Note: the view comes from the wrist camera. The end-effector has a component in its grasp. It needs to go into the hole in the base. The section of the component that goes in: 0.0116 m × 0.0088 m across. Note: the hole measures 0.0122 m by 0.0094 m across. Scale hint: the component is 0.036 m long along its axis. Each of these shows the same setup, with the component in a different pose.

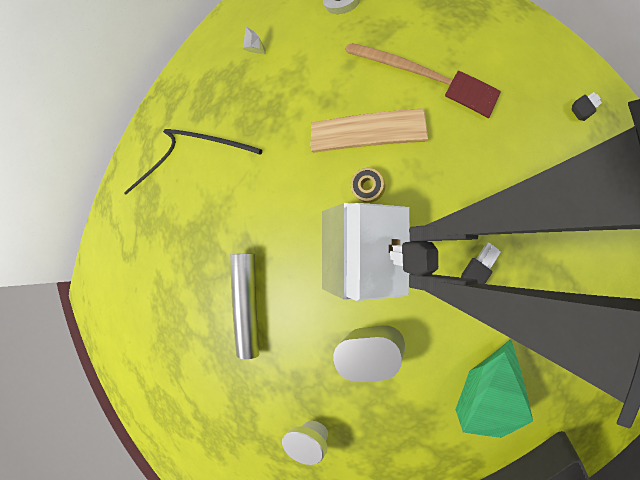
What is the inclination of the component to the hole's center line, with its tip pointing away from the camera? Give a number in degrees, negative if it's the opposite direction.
3

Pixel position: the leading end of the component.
[397, 254]

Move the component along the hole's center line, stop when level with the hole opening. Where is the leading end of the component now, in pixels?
[393, 254]

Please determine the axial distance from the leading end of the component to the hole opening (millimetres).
4.5 mm

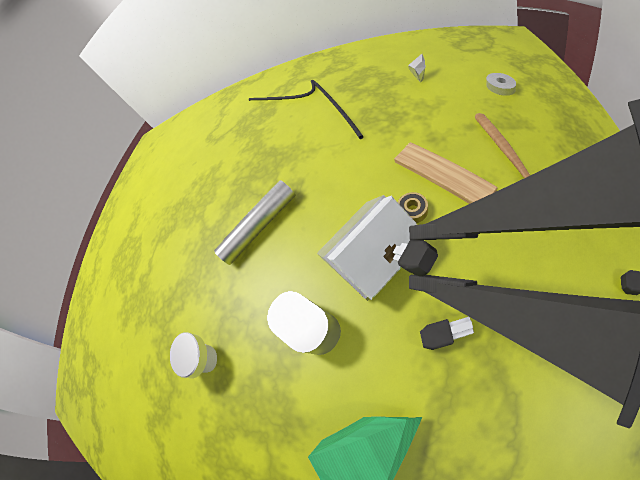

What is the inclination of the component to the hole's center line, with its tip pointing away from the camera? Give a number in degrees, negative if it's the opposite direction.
0

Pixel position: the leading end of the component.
[401, 253]

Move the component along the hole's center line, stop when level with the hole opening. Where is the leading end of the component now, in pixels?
[394, 252]

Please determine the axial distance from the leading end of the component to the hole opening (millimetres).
12.1 mm

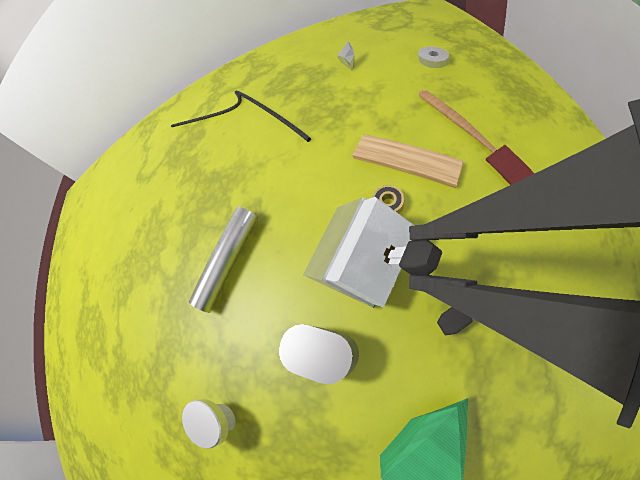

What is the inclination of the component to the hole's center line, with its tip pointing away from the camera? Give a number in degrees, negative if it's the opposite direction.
0

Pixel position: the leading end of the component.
[395, 258]

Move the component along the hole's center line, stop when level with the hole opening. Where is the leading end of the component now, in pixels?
[389, 257]

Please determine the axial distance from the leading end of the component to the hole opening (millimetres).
6.4 mm

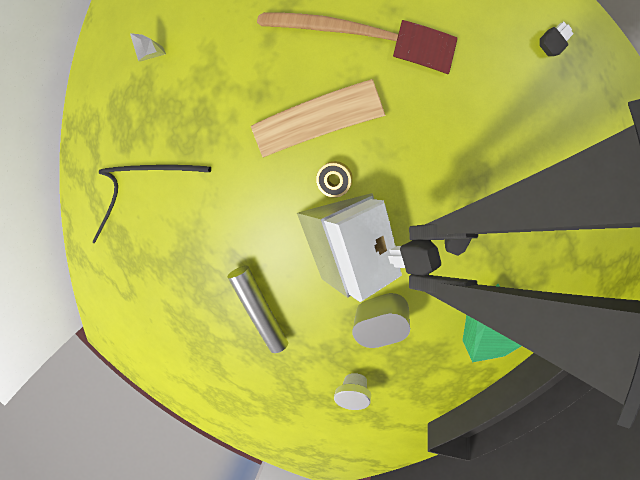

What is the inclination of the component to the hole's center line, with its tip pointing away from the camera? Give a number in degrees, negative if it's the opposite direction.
10

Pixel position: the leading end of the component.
[395, 256]

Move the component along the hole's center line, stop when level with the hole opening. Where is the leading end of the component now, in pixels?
[378, 250]

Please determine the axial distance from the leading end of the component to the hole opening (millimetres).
18.7 mm

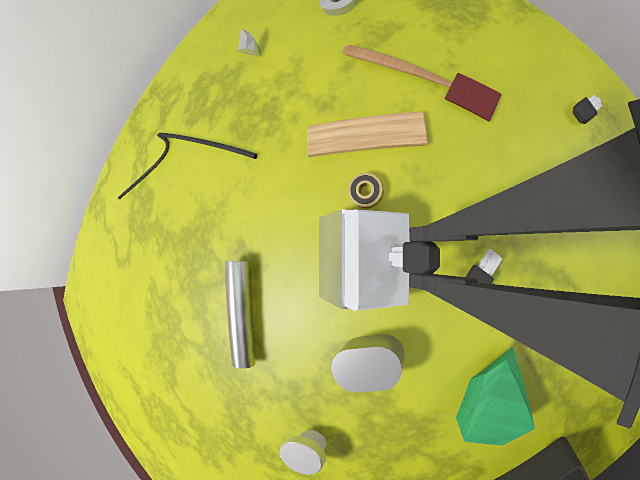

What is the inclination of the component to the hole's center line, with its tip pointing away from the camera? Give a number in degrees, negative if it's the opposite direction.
0

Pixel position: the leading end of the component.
[395, 256]

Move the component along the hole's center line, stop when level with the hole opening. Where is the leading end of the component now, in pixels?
[395, 256]

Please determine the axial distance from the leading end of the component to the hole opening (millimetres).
0.2 mm

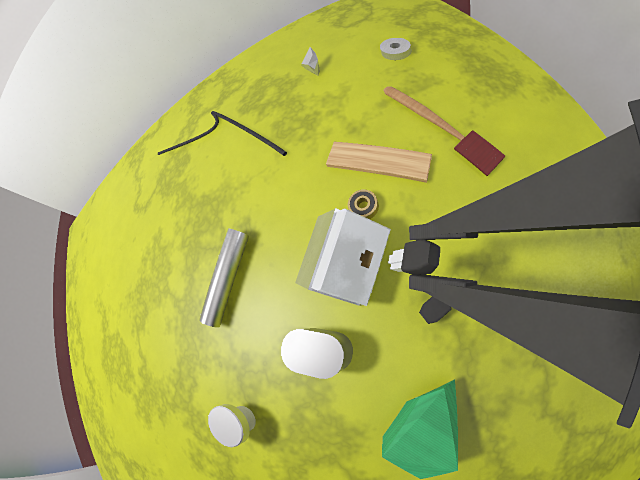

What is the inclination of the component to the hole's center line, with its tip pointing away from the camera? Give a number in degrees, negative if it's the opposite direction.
-1

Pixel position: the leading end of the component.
[395, 261]

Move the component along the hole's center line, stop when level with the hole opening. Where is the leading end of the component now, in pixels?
[373, 260]

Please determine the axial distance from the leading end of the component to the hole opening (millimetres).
29.3 mm

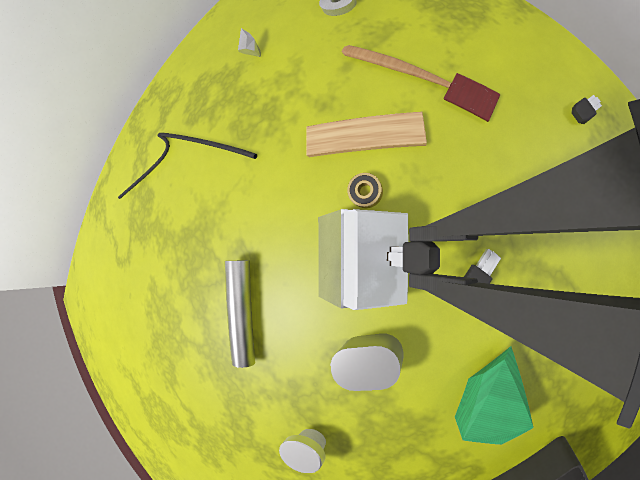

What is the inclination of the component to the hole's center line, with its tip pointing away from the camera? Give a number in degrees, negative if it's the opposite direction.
0

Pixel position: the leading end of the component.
[395, 256]

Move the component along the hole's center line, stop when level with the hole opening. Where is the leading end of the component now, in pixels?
[394, 256]

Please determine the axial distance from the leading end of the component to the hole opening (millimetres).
1.3 mm

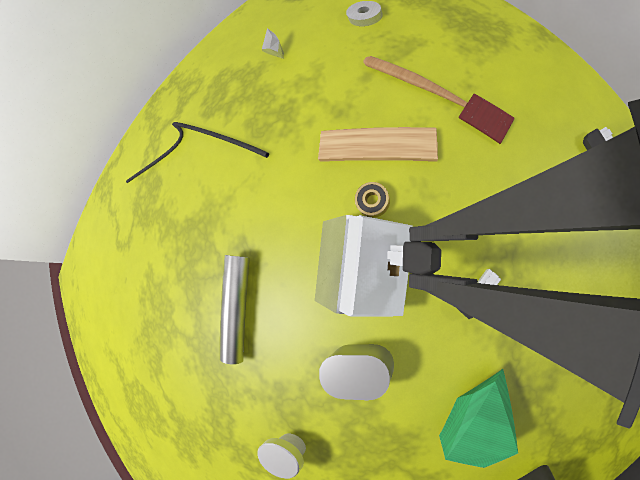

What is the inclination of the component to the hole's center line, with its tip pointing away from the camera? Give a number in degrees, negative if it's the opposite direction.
-4

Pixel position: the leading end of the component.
[394, 254]

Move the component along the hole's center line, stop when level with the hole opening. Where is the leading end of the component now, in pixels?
[393, 254]

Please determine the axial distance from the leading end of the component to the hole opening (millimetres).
0.6 mm
